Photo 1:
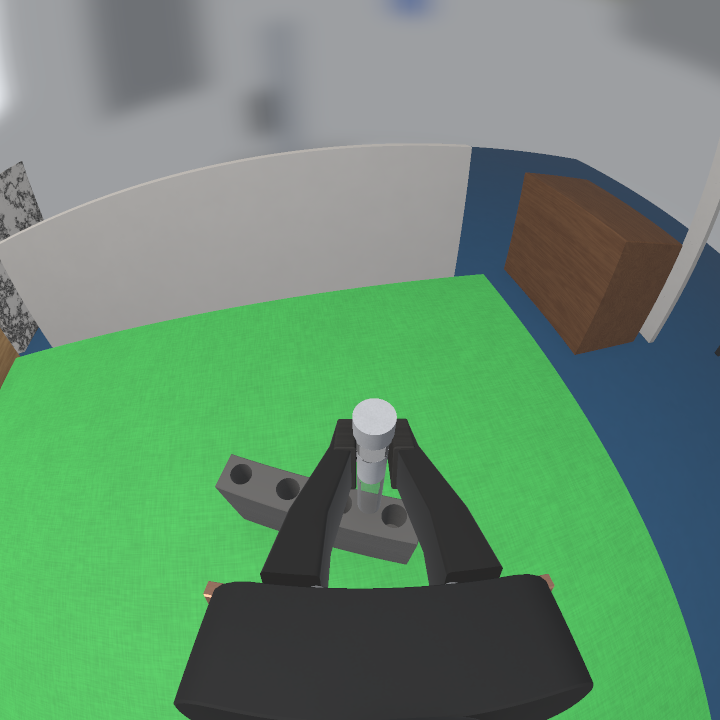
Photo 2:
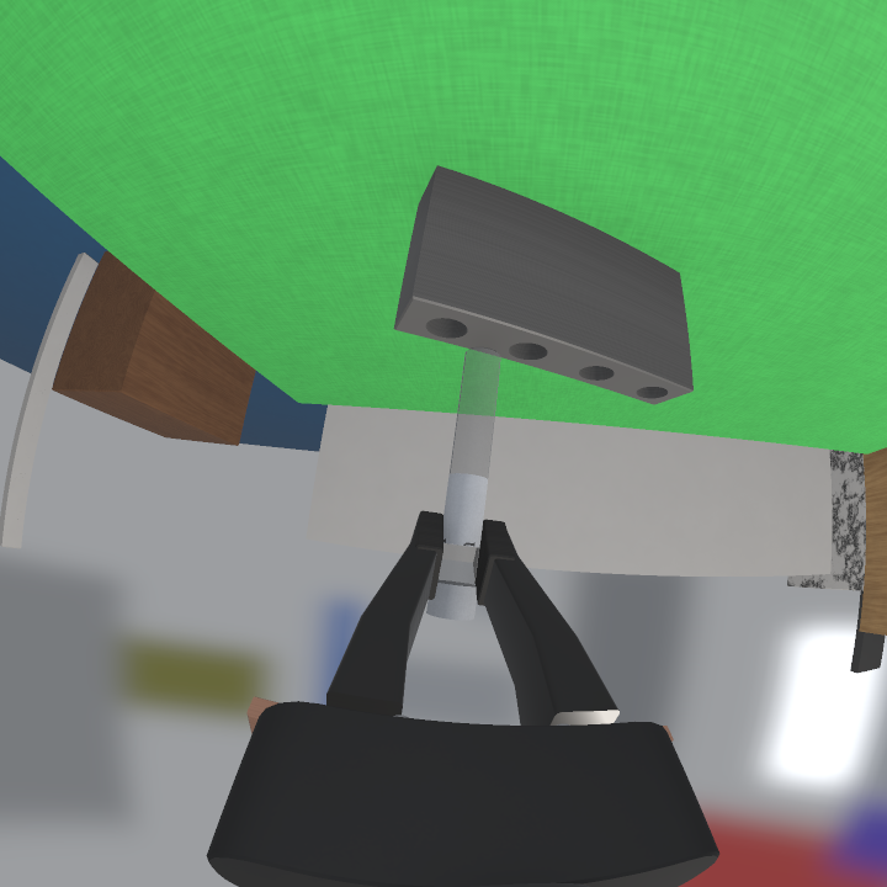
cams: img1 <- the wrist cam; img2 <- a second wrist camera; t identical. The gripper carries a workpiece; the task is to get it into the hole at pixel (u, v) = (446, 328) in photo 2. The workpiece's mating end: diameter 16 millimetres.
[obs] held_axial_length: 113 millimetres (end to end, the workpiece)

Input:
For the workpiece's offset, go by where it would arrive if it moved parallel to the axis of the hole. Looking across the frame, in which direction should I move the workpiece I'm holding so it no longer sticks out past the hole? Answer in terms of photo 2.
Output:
To the left.
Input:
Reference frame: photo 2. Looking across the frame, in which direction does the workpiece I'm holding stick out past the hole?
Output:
To the right.
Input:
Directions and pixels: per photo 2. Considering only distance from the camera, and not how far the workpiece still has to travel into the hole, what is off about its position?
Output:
It is too far from the camera
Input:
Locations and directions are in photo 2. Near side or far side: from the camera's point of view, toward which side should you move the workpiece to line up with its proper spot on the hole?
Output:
Near side
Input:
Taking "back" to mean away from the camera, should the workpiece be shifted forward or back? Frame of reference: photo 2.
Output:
forward
